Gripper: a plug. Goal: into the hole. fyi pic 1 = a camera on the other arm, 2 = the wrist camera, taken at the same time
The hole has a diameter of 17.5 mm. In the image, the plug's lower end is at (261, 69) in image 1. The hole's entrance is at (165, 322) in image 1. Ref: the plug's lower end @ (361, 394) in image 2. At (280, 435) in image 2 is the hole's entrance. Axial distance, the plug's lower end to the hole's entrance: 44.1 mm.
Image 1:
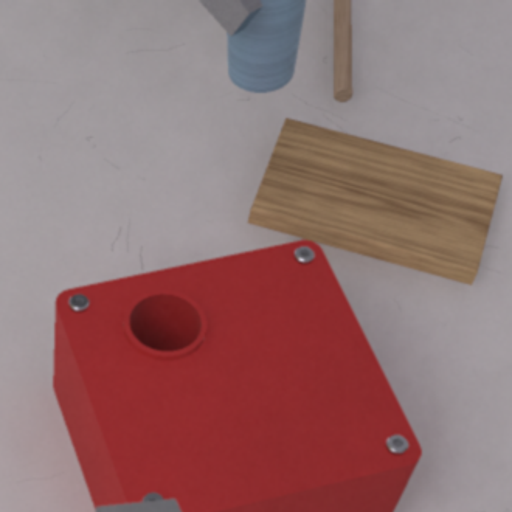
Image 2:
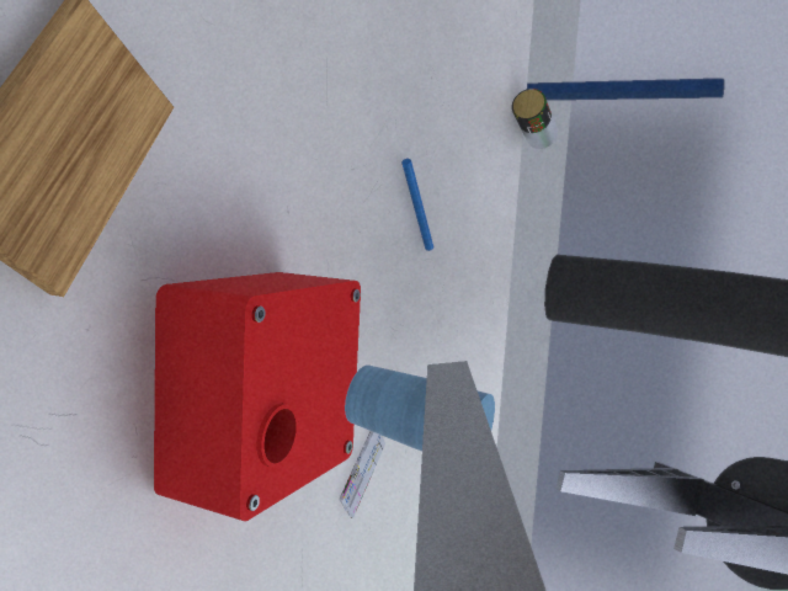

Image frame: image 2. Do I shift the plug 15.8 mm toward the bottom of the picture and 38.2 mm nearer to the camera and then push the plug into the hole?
No. That move goes the wrong way. Tilt the plug's back end 6 degrees toward the top of the picture, pivoting on its tip. Shift the plug 15.8 mm toward the bottom of the picture and 38.2 mm further from the camera. Then push it straight in.
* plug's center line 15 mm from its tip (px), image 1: (265, 13)
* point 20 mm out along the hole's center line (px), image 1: (173, 266)
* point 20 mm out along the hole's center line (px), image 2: (334, 448)
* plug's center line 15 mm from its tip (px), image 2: (415, 411)
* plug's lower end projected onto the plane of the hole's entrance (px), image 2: (220, 367)
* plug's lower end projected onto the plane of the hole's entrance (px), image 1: (233, 209)
